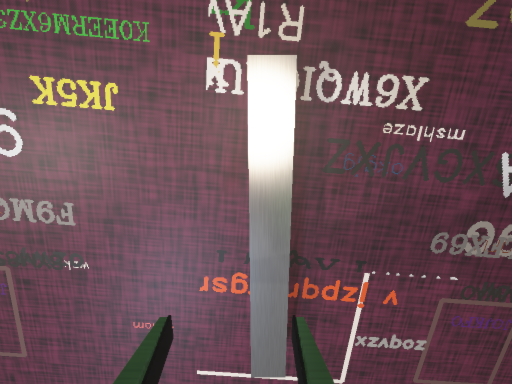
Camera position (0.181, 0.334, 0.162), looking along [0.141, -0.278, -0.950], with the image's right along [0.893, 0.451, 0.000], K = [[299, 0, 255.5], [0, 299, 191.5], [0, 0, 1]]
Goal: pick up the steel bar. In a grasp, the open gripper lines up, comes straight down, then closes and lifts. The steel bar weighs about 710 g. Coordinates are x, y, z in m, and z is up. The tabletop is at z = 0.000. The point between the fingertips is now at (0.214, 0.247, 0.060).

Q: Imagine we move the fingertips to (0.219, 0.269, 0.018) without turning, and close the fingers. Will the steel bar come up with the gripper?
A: Yes

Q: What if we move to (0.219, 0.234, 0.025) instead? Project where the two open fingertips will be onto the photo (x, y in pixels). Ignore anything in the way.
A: (190, 298) and (281, 298)

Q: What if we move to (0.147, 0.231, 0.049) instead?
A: (21, 277) and (136, 277)
